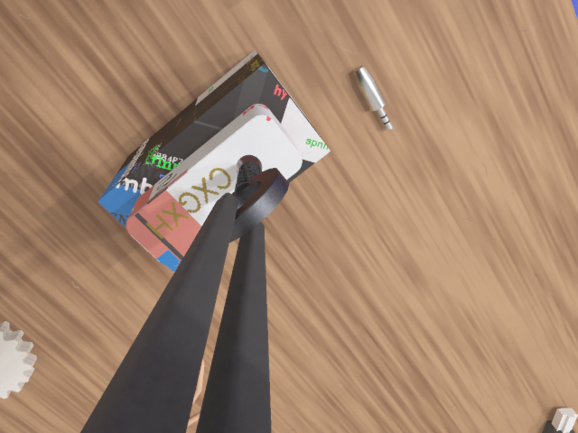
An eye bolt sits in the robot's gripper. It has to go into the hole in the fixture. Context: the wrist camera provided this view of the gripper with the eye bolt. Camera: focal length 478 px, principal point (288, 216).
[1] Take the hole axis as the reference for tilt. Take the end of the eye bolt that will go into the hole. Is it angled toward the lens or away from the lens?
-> Away from the lens

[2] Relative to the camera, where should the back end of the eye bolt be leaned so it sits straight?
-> Away from the camera

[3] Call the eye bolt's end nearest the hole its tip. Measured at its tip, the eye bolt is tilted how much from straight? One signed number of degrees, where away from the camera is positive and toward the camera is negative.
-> +2°

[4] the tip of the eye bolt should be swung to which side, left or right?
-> left

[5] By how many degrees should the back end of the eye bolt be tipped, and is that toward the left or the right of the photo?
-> 4°, toward the right.
